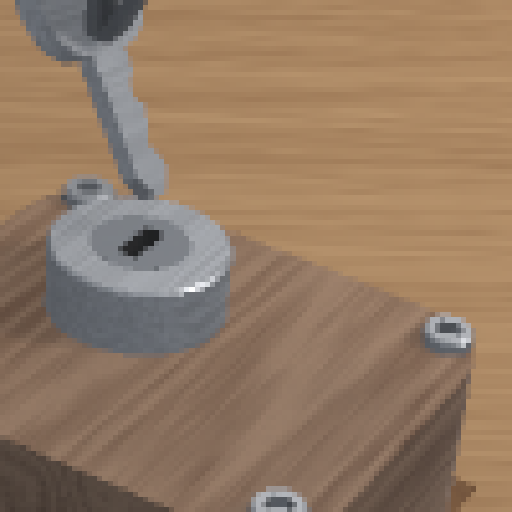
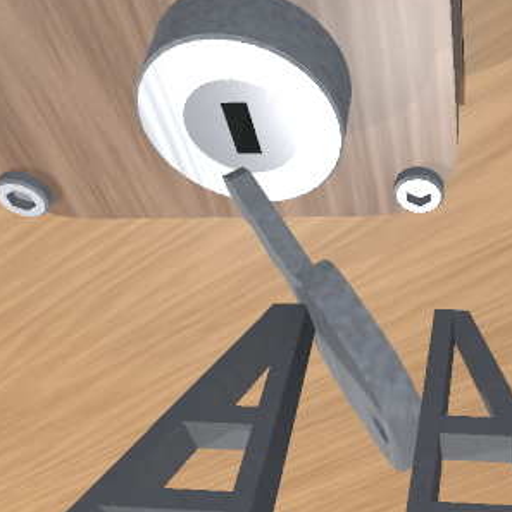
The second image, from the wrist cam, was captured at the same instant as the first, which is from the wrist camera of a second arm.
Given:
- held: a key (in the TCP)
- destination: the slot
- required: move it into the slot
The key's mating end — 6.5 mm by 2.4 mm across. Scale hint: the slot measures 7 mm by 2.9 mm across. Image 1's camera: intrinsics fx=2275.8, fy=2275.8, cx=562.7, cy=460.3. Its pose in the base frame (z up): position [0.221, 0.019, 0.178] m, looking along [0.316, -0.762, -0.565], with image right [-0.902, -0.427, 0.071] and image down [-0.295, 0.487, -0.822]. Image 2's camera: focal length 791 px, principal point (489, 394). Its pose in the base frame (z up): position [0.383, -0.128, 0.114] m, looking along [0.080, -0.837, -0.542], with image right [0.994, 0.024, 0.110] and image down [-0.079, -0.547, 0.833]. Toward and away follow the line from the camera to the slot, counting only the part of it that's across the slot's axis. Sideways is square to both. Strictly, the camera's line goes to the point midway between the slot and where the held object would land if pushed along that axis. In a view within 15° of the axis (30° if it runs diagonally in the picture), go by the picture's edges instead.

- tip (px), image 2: (234, 177)
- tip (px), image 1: (153, 196)
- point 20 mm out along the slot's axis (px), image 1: (150, 99)
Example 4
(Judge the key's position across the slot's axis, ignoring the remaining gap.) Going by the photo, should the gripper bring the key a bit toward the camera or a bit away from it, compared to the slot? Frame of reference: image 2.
A bit toward the camera, 1.7 mm.
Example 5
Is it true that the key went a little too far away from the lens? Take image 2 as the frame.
Yes
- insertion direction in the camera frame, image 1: [-0.17, 0.79, 0.59]
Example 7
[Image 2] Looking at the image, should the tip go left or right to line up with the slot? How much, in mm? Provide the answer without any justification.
left, 0.5 mm
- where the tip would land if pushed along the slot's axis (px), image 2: (243, 141)
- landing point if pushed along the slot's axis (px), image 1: (150, 237)
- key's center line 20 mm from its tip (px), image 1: (96, 39)
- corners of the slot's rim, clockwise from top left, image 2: (220, 102), (246, 102), (262, 153), (237, 153)
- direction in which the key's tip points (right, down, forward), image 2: [-0.55, -0.76, 0.33]
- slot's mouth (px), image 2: (241, 128)
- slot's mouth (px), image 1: (140, 242)
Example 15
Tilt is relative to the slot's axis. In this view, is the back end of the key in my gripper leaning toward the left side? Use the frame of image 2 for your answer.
No
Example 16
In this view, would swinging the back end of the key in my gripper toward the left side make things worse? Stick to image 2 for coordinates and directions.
No
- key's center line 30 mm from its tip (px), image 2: (372, 384)
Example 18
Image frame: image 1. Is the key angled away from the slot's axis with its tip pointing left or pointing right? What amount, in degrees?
right, 24 degrees
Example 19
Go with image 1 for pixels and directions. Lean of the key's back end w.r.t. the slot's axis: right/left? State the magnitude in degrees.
left, 24 degrees
